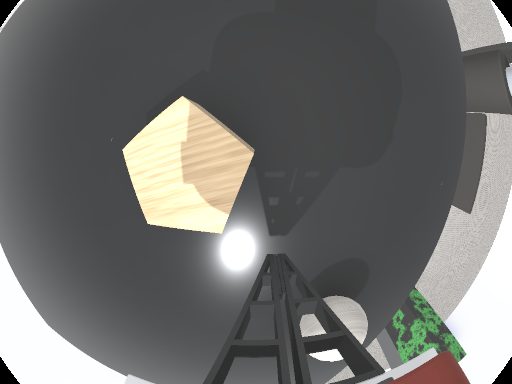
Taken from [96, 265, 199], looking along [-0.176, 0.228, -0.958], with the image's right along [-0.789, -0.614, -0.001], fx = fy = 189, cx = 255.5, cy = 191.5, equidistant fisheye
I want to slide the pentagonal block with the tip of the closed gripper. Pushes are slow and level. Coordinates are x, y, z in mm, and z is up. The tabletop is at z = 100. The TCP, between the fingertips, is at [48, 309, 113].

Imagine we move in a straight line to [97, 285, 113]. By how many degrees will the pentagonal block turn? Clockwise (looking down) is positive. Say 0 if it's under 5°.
-21

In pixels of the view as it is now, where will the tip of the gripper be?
[227, 168]

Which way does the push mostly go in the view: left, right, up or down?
up

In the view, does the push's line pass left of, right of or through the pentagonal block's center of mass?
Right of it

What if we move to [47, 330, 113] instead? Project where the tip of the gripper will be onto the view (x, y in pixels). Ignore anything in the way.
[254, 280]

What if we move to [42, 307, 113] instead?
[285, 259]

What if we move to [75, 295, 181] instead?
[243, 344]

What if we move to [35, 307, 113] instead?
[295, 265]

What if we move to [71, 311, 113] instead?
[239, 237]
